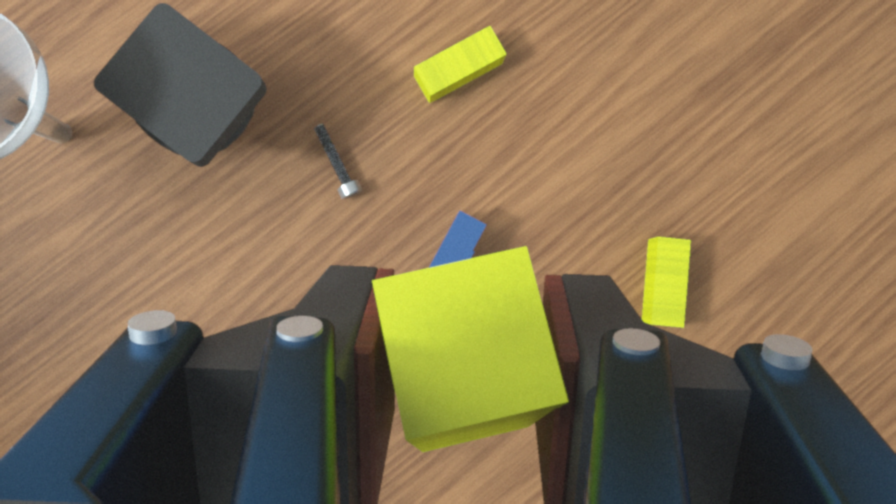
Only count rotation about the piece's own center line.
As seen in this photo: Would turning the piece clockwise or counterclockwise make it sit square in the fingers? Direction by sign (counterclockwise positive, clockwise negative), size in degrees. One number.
-15
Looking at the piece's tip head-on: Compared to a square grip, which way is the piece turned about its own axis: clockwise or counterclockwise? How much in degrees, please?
Clockwise, 15 degrees
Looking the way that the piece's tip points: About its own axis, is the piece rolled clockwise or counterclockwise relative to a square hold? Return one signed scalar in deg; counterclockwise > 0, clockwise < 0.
15
